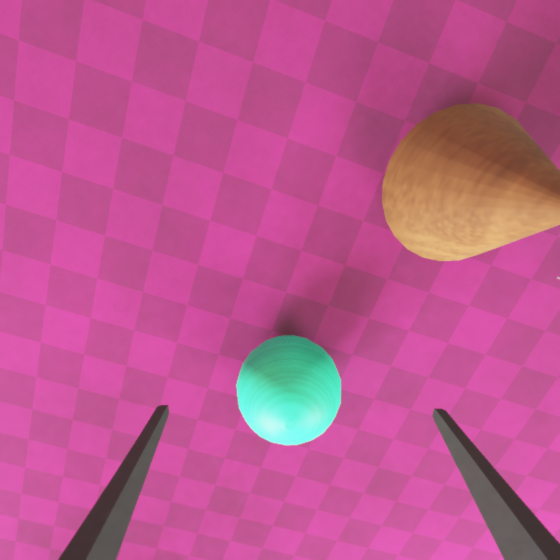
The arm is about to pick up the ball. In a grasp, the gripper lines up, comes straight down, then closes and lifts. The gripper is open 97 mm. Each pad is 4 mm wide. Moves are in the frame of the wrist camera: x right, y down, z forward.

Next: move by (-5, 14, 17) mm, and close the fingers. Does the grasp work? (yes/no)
no

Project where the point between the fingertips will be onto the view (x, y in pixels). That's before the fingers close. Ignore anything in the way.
(286, 429)

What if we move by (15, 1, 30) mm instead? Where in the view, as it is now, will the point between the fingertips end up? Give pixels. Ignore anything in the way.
(330, 388)

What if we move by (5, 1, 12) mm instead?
(312, 402)
